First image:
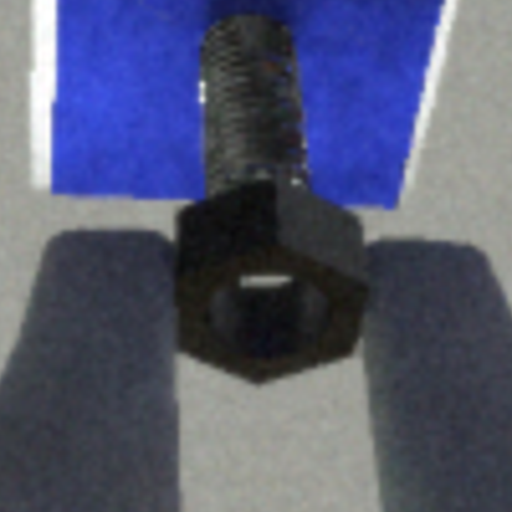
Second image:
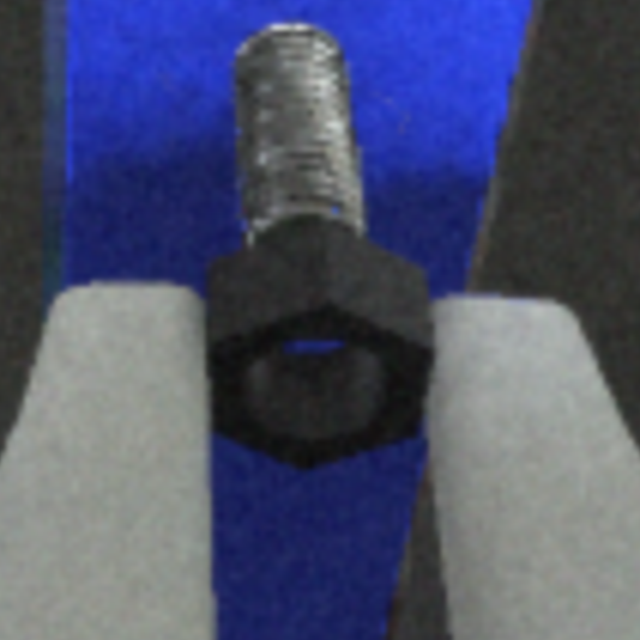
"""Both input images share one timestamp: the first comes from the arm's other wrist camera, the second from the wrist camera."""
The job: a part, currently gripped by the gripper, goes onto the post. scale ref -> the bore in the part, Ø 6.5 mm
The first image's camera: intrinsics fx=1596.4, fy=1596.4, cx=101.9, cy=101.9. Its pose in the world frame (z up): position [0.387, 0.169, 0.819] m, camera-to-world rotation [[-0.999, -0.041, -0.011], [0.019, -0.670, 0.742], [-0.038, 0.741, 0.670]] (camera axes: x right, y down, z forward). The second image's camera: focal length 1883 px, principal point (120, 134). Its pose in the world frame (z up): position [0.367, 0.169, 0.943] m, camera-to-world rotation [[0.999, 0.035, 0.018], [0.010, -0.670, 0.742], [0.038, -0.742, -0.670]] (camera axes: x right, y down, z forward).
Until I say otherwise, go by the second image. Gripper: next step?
It's lined up and straight, so slide it straight on.
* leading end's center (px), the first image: (262, 244)
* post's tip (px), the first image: (259, 208)
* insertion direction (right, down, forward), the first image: [0.02, -0.67, 0.74]
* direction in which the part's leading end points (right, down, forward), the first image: [0.01, -0.67, 0.74]
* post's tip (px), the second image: (305, 255)
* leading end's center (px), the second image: (309, 303)
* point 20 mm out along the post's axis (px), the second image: (338, 634)
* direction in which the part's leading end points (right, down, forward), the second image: [0.01, -0.67, 0.74]
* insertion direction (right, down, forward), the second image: [0.01, -0.67, 0.74]
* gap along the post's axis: 3 mm
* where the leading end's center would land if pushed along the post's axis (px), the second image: (305, 258)
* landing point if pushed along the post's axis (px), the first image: (259, 206)
